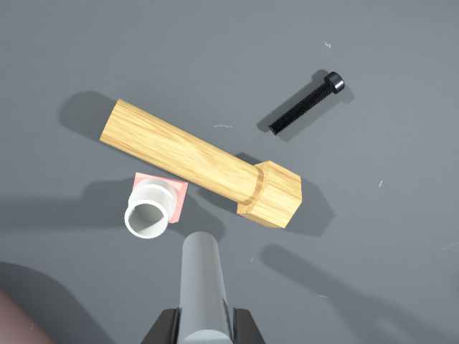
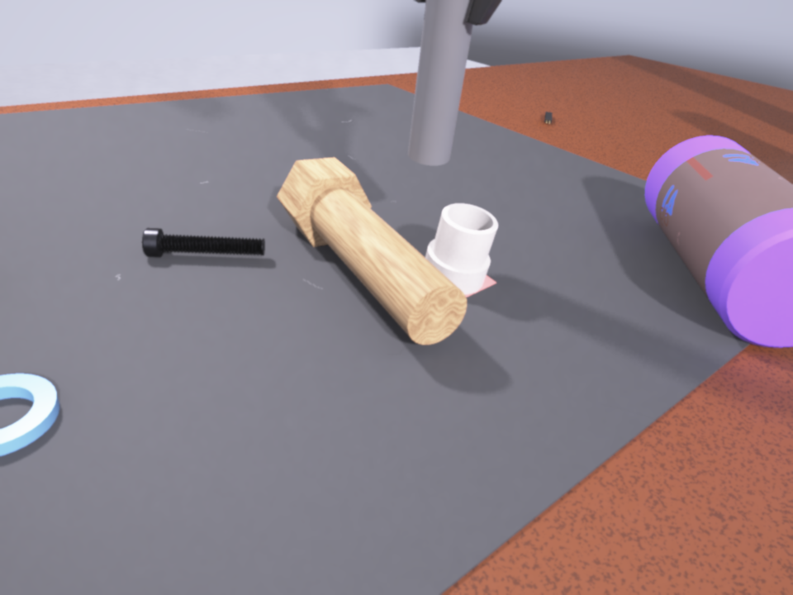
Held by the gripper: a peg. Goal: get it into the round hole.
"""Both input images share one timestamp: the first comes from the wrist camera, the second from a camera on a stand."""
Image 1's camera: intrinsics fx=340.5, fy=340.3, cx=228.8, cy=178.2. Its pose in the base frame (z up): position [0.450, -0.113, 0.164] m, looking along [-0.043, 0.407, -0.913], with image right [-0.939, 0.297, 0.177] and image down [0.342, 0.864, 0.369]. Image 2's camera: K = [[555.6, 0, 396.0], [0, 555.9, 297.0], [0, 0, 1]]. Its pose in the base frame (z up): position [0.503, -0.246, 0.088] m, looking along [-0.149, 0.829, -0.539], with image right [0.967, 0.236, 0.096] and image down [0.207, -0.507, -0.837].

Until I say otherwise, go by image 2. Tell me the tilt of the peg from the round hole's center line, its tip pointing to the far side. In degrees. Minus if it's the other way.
3
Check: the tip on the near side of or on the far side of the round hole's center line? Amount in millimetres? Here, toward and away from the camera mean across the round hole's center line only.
20.2 mm to the far side
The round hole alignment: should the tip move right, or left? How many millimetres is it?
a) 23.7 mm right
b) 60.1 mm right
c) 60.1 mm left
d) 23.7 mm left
a
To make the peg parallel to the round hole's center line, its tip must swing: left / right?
left
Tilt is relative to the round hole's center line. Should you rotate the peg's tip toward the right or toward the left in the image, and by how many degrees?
Toward the left, 4°
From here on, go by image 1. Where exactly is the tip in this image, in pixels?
x=200, y=247
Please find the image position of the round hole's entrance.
x=146, y=219
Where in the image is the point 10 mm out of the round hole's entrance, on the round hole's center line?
x=143, y=228
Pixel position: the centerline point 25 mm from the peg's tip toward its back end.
x=201, y=272
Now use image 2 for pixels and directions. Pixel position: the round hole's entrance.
x=470, y=217
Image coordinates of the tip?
x=428, y=155
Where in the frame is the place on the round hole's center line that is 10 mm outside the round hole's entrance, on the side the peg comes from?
x=476, y=196
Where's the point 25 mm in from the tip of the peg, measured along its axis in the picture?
x=437, y=98
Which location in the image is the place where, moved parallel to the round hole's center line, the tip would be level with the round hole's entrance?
x=422, y=183
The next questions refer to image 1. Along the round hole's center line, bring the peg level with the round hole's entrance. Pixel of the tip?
x=200, y=235
